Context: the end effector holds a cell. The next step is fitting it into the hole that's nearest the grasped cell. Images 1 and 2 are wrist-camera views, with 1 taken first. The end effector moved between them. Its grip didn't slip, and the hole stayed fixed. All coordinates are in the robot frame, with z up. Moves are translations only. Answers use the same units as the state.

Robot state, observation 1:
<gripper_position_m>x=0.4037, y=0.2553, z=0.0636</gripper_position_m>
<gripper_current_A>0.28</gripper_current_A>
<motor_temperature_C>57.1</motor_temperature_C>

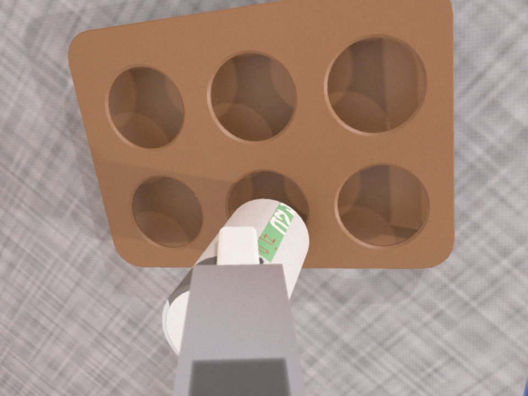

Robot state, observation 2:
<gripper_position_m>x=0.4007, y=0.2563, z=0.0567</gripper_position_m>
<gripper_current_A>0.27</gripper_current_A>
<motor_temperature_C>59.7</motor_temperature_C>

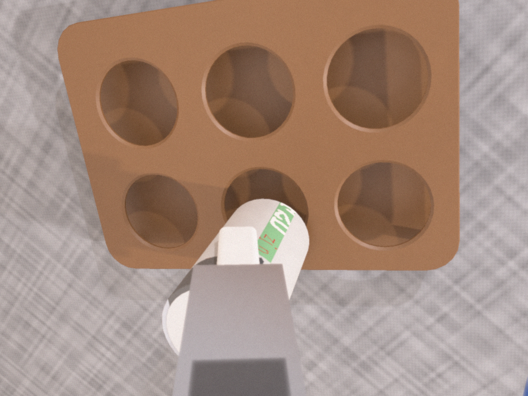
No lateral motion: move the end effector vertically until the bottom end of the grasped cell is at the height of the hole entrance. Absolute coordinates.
x=0.4007, y=0.2563, z=0.0541
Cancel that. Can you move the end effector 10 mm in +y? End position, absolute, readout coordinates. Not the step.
x=0.4007, y=0.2663, z=0.0567
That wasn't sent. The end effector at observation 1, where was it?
x=0.4037, y=0.2553, z=0.0636
